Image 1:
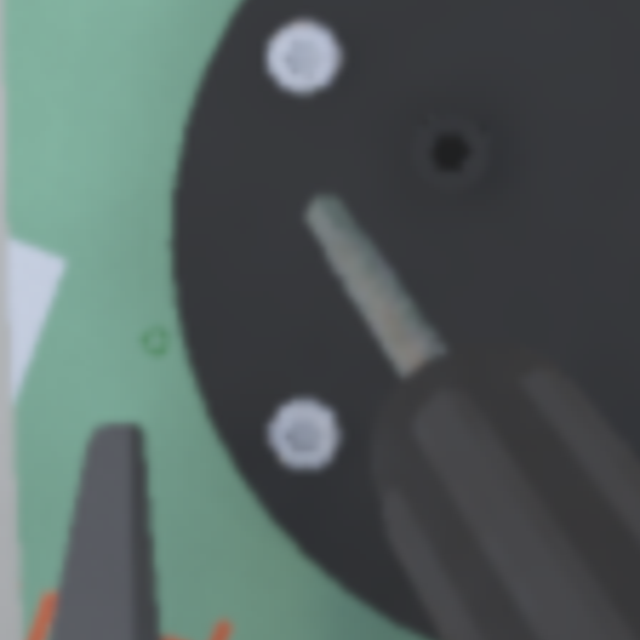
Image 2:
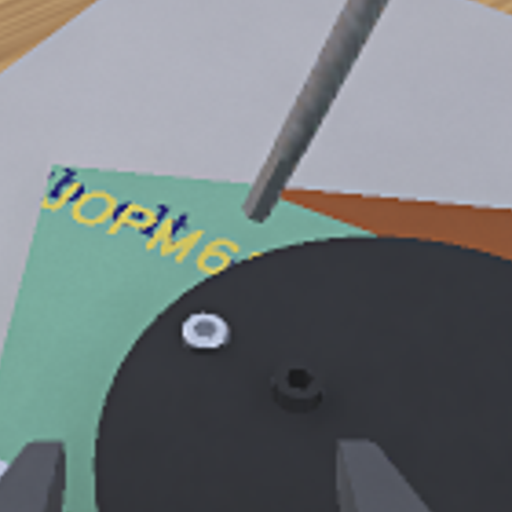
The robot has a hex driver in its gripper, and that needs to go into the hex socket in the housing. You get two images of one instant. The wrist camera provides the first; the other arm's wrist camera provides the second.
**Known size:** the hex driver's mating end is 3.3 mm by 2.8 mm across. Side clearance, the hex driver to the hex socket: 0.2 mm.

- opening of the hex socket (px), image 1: (450, 153)
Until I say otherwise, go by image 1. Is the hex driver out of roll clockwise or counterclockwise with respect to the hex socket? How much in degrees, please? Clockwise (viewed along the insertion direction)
Hard to tell from this view: somewhere between 28° clockwise and 8° counterclockwise. I'd look again from closer, or from another side.
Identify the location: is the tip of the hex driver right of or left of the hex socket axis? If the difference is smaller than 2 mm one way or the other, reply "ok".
left
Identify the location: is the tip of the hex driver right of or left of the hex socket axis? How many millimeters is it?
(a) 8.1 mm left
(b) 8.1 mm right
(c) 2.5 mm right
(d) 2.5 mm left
a
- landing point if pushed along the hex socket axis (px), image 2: (237, 375)
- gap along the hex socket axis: 28.0 mm
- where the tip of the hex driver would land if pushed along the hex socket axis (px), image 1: (357, 159)
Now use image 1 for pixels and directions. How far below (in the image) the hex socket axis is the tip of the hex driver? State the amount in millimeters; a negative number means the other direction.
0.3
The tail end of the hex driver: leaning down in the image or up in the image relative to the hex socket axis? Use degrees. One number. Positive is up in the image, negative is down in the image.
-6
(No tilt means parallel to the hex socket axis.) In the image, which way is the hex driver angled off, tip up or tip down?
Tip up
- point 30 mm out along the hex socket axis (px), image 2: (331, 202)
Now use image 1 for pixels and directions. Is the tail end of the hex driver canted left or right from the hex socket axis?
right
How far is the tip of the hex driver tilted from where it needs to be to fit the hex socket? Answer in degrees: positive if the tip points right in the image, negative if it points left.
-15°
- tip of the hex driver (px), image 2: (255, 212)
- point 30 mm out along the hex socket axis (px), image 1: (428, 211)
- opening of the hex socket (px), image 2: (299, 378)
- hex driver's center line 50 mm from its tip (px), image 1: (466, 427)
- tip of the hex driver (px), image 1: (325, 214)
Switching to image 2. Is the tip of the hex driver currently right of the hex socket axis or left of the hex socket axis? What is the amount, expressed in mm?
left, 8.0 mm
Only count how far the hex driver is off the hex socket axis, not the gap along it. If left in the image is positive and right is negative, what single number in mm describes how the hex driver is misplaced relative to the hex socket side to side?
+8.0 mm
